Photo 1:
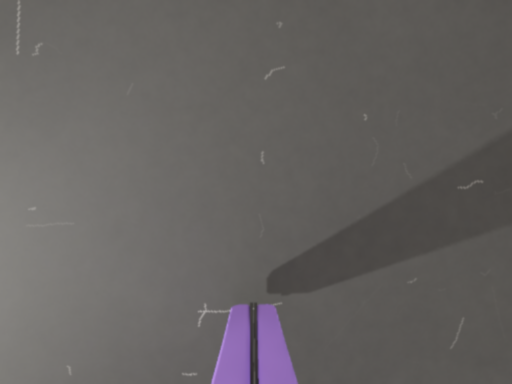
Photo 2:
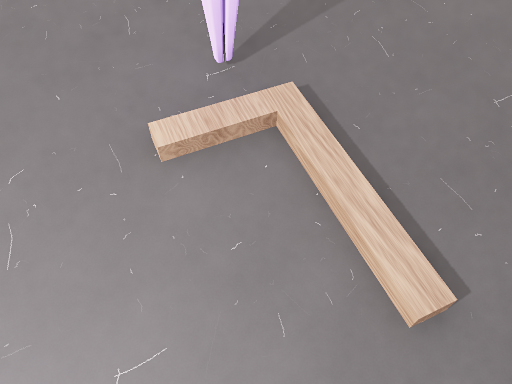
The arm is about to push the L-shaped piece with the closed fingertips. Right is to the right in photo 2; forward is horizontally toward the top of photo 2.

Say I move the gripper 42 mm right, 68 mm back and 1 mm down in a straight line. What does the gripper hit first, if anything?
The L-shaped piece
